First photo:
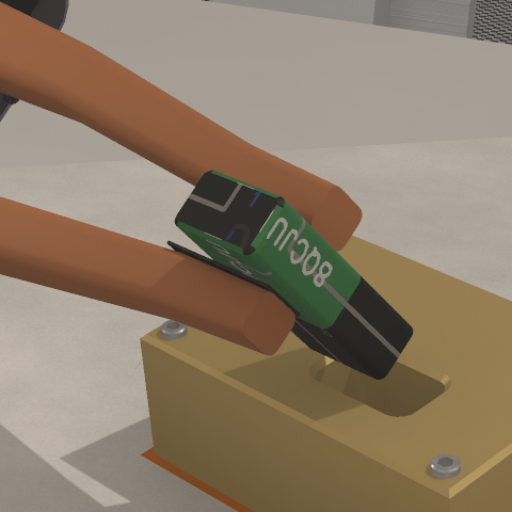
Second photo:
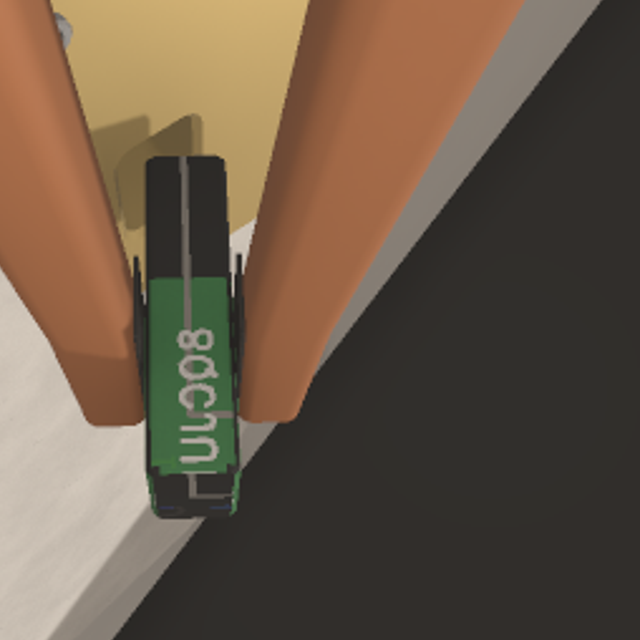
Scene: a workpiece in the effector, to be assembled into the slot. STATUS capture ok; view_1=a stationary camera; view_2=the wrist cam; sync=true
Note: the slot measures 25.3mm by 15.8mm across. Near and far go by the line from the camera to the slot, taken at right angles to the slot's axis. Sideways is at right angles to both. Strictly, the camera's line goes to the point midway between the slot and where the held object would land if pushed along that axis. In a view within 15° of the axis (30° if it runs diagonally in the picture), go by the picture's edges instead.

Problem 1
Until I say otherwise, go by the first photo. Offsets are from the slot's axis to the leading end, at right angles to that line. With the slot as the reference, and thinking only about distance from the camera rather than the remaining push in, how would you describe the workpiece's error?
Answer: Further from the camera than the target
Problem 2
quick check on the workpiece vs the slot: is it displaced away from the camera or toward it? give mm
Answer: away from the camera, 3.1 mm
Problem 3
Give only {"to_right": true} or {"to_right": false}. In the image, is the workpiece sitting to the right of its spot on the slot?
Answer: {"to_right": false}
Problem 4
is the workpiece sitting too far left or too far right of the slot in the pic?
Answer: too far left
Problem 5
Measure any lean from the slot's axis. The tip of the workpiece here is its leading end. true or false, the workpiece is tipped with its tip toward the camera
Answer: false
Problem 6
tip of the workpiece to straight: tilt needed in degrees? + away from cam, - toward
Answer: -24°
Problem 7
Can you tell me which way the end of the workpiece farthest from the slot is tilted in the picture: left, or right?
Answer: Left
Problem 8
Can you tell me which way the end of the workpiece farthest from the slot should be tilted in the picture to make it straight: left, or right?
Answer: Right
